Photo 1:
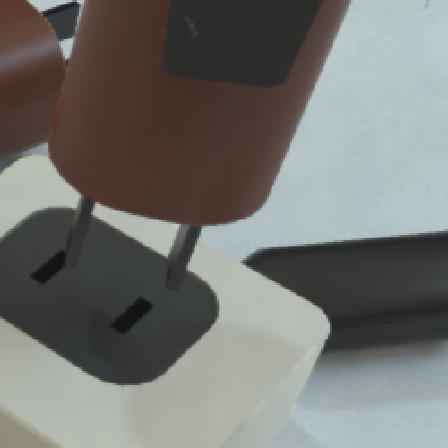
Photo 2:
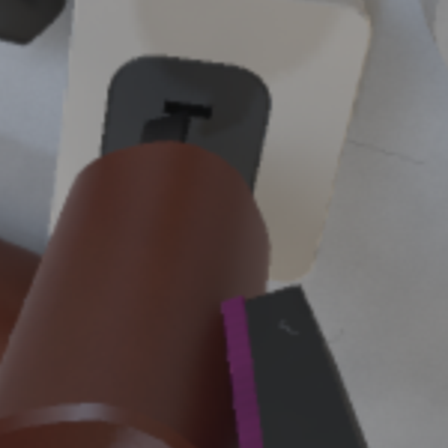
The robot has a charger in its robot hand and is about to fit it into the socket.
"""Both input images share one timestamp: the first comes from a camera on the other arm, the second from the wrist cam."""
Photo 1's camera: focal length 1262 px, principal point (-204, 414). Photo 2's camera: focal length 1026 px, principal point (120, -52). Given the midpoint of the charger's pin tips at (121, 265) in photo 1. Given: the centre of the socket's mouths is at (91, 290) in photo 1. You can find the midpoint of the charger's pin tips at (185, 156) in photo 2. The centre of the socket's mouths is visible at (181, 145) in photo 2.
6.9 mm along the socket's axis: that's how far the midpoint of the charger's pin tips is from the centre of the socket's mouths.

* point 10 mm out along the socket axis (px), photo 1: (105, 235)
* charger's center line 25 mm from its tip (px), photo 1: (180, 90)
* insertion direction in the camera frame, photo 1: [0.01, 0.62, 0.79]
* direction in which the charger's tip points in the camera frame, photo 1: [-0.08, 0.69, 0.72]
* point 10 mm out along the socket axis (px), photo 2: (181, 187)
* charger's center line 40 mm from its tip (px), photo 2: (133, 371)
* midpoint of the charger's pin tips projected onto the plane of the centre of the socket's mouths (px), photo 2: (185, 128)
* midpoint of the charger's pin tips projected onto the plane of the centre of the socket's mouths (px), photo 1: (111, 303)
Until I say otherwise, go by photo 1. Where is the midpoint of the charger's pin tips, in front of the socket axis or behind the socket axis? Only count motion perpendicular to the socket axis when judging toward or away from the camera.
in front
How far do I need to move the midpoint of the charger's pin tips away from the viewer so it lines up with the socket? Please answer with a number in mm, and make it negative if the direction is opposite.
+1.4
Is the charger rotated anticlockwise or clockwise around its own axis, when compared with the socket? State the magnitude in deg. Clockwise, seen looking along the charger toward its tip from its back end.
anticlockwise, 30°
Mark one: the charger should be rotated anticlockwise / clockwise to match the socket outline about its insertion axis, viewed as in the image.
clockwise
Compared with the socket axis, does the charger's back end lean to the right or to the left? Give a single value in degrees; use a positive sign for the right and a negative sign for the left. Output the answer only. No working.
+3
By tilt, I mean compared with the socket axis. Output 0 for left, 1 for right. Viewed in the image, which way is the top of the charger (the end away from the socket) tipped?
1
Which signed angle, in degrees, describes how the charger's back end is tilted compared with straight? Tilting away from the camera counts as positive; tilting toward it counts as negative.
+7°
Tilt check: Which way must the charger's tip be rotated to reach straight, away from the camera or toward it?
The tip must be rotated 7° away from the camera.
